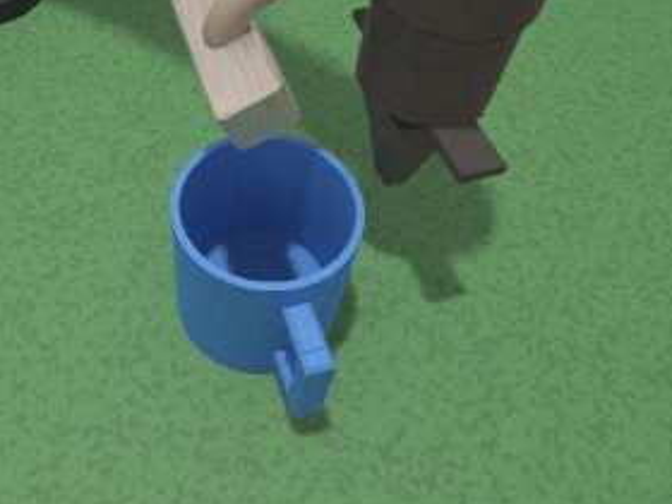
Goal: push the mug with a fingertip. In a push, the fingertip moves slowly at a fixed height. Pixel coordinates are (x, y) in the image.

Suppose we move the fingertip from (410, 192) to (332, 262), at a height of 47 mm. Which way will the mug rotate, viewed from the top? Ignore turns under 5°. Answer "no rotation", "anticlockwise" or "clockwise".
clockwise
